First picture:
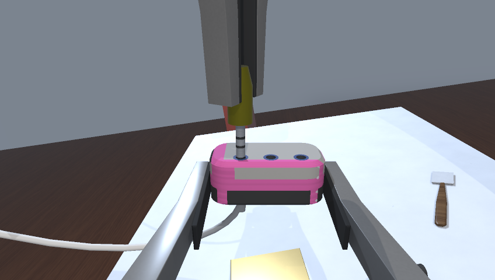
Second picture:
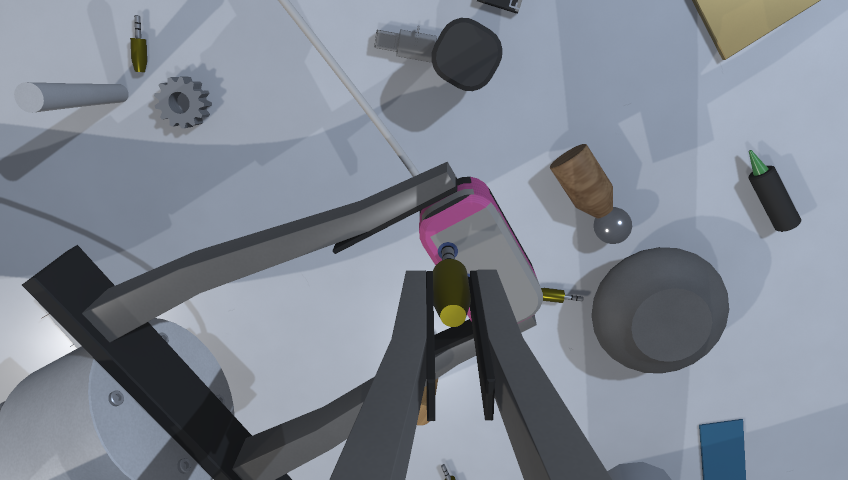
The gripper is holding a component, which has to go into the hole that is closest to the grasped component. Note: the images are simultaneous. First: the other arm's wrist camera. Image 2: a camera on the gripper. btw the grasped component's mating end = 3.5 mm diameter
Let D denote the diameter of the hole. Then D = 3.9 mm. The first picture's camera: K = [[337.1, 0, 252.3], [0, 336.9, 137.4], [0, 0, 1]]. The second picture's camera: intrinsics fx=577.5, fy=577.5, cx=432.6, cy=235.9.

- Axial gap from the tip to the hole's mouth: 0 mm
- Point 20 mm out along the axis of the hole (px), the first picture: (240, 106)
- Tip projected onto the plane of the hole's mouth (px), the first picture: (240, 157)

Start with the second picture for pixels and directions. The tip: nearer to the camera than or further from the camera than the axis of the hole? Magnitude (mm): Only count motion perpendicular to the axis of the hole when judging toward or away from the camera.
0 mm
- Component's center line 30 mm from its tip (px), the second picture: (452, 306)
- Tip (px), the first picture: (240, 157)
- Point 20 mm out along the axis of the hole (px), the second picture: (450, 285)

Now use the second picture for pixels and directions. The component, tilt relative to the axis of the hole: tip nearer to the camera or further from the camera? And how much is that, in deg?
0 degrees
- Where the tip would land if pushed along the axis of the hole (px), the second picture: (447, 251)
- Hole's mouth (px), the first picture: (240, 157)

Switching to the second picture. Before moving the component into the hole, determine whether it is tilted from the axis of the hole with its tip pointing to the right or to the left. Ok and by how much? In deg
0 degrees
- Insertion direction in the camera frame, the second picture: [-0.01, -0.41, 0.91]
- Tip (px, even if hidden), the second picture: (447, 251)
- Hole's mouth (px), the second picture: (447, 251)
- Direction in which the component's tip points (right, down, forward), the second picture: [-0.01, -0.41, 0.91]
